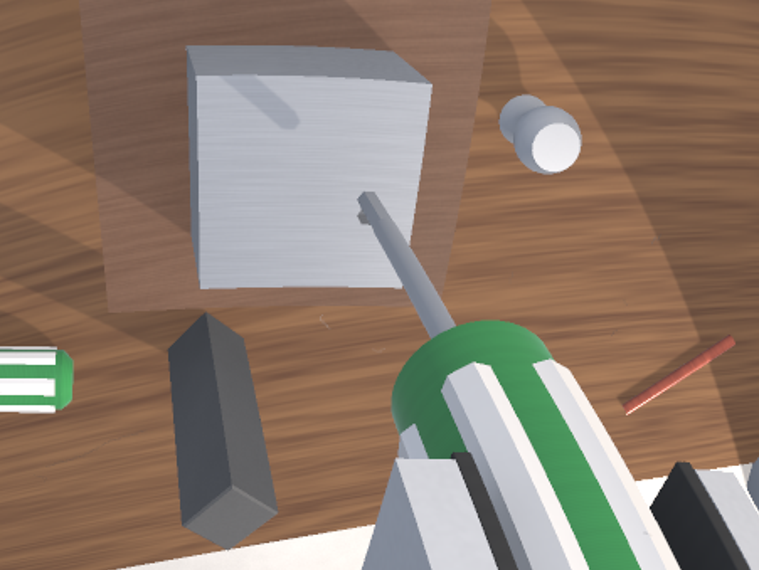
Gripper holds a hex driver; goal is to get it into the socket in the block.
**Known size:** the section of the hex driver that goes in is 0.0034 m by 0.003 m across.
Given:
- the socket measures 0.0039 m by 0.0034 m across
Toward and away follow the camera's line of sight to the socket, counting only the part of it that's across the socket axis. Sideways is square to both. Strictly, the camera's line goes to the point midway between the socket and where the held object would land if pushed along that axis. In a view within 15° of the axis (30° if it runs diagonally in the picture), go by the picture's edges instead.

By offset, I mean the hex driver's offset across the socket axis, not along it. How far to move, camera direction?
6.4 mm away from the camera.
